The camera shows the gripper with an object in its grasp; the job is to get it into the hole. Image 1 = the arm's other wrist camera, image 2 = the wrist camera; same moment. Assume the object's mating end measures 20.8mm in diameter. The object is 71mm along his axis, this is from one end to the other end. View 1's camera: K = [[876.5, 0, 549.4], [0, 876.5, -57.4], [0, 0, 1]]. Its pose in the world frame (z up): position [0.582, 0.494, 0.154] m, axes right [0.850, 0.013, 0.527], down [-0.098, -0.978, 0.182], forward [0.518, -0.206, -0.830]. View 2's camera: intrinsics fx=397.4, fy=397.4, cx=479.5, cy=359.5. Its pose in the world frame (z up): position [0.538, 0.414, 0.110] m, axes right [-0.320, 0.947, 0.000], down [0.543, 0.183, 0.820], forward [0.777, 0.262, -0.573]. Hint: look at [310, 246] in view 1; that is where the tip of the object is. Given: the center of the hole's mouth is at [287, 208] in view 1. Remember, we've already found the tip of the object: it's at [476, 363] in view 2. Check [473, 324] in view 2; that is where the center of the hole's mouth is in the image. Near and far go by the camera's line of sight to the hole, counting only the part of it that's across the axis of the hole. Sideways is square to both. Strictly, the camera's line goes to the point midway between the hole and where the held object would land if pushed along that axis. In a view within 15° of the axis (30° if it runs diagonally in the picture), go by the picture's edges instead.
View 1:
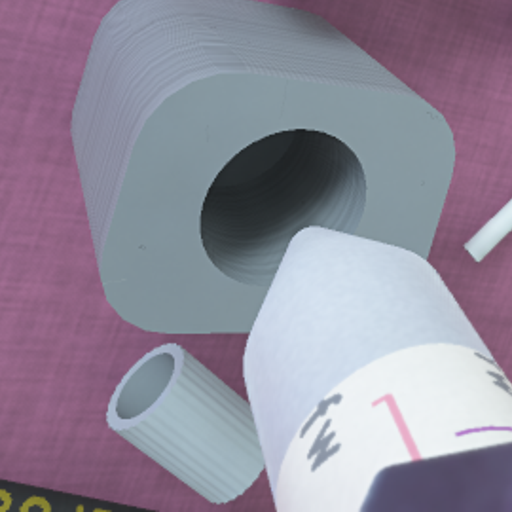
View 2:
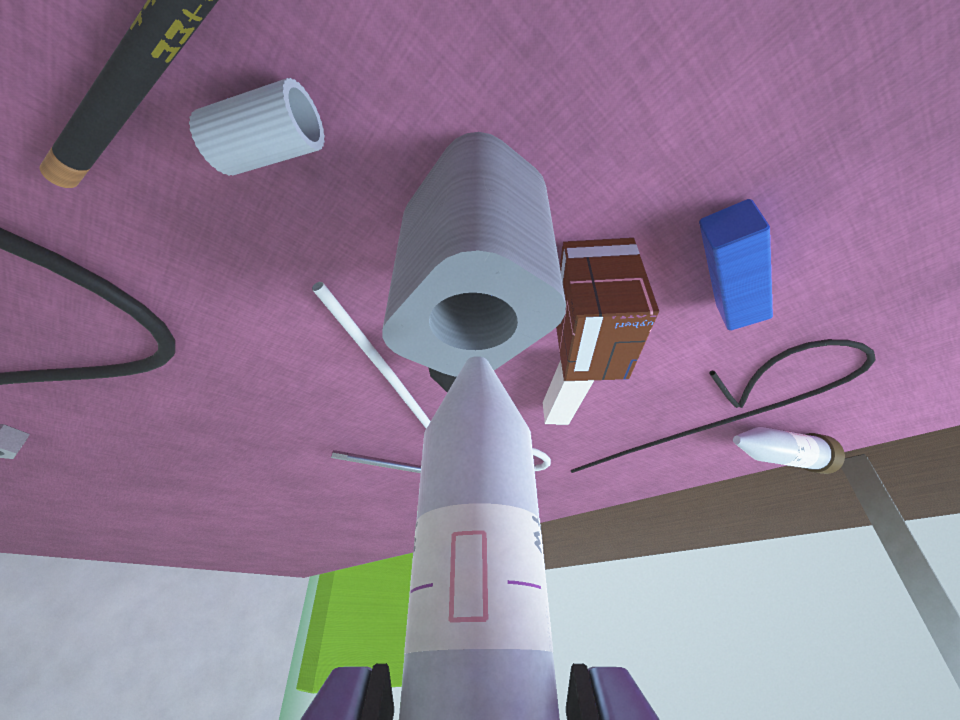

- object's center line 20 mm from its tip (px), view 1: [355, 348]
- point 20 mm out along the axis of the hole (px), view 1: [337, 286]
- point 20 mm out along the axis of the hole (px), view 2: [472, 395]
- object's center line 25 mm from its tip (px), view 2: [477, 468]
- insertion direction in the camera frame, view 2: [0.00, -0.82, 0.57]
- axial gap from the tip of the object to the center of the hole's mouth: 11.9 mm
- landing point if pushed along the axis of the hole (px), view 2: [477, 323]
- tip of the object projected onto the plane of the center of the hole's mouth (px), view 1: [282, 203]
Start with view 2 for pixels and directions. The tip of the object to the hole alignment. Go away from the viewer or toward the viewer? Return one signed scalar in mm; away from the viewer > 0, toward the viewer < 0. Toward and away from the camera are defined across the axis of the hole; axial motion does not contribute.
0.3
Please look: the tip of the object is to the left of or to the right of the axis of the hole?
right
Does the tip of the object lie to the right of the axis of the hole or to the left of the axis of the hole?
right
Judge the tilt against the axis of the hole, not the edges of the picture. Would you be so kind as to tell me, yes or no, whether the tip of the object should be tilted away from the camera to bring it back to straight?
No
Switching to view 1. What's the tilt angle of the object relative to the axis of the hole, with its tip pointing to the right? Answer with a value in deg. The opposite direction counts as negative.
4
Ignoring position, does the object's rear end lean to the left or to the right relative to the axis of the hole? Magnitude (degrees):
4° left
